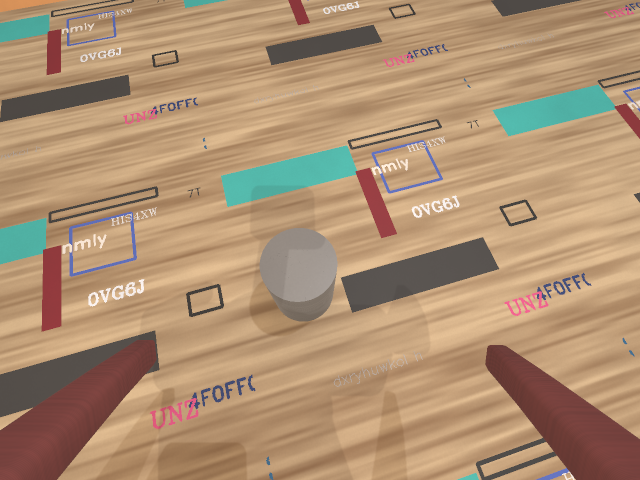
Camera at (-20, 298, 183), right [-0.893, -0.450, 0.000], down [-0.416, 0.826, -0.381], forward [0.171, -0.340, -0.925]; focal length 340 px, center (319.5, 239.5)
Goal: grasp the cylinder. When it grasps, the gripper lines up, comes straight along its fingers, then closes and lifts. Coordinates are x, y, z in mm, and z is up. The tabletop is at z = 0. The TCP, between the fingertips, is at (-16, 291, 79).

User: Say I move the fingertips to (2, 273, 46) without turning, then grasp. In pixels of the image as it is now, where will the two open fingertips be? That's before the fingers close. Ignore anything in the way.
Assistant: (183, 294) and (417, 297)

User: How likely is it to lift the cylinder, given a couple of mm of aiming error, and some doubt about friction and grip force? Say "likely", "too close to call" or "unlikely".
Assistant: unlikely

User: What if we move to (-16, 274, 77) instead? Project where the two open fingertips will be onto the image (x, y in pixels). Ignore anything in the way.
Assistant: (192, 299) and (498, 303)

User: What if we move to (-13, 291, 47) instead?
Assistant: (186, 353) and (438, 356)

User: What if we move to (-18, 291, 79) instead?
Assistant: (159, 353) and (491, 358)

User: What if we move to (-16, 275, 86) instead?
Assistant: (178, 297) and (512, 302)

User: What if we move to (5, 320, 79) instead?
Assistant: (28, 412) and (380, 418)

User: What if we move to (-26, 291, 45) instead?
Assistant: (217, 370) and (471, 374)
